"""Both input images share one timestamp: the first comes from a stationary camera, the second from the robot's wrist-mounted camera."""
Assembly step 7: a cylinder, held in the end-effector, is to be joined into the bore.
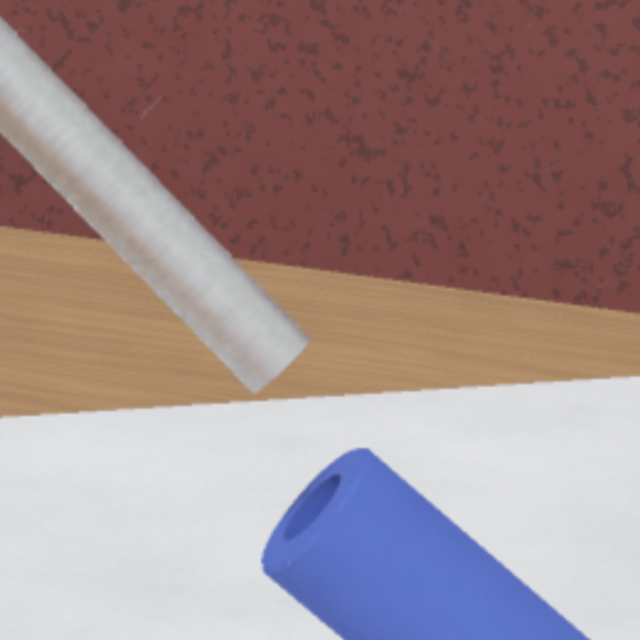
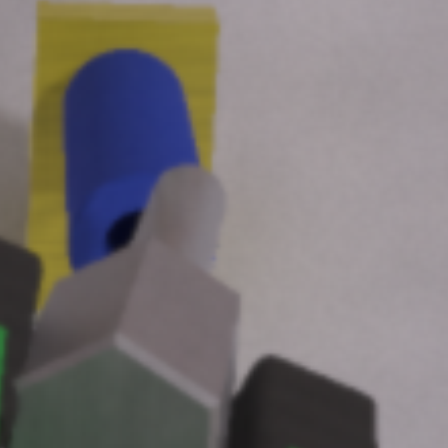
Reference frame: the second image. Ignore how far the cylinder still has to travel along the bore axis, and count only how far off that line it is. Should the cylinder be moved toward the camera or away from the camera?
away from the camera
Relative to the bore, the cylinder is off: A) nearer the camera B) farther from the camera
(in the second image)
A
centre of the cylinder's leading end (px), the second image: (188, 202)
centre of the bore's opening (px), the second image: (142, 247)
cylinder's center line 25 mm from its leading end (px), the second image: (160, 291)
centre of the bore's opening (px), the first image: (312, 507)
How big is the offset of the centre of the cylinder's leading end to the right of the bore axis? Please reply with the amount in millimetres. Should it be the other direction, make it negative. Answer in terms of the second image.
4
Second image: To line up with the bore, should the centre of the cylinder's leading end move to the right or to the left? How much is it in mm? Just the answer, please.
4 mm left
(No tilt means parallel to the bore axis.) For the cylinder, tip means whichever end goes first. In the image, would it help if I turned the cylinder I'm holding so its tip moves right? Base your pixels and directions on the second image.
No
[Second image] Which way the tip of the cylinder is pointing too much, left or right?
It points too much to the right.
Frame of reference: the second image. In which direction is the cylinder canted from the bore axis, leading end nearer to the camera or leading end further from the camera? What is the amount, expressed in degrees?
6 degrees further
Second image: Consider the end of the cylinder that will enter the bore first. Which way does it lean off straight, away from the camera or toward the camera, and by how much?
Away from the camera, 6°
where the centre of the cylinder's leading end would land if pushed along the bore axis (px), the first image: (378, 448)
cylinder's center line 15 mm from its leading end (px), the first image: (137, 216)
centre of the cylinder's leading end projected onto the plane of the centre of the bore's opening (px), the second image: (181, 165)
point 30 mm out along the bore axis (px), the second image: (161, 393)
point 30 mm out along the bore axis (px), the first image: (3, 244)
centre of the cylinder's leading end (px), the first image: (282, 365)
